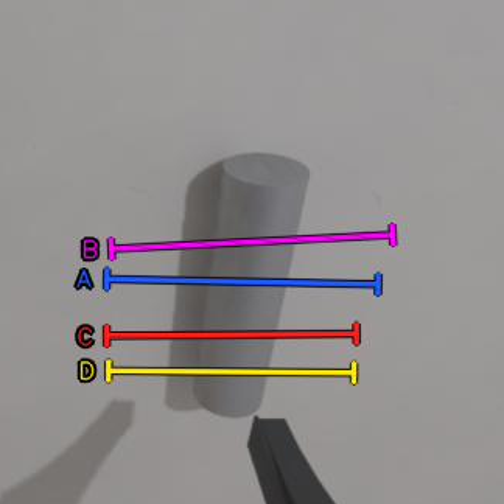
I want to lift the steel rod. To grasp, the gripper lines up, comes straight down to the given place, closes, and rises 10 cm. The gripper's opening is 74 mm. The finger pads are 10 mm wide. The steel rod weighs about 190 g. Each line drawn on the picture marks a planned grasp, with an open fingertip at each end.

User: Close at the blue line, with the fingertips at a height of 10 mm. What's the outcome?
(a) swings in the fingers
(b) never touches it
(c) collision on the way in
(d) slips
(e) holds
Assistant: e
